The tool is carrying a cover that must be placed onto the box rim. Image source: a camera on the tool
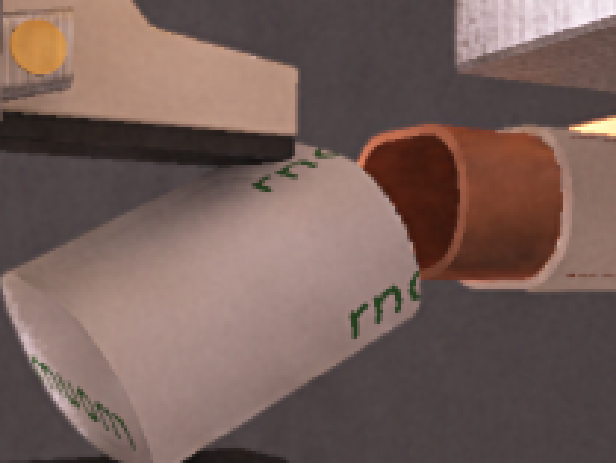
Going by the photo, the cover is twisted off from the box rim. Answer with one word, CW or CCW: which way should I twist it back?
CCW

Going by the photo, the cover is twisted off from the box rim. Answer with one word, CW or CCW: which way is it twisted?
CW

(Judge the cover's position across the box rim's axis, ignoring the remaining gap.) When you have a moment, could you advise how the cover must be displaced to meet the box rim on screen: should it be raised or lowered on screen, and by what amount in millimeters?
Raised, 3 mm

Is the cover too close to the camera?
No.

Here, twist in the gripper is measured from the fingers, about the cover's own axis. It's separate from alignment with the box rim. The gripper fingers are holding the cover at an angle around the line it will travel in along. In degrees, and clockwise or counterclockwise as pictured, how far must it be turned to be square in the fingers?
16 degrees, counterclockwise

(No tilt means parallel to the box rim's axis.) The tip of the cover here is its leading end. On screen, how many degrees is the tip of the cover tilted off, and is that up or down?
28°, up

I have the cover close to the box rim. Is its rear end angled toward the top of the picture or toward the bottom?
Bottom
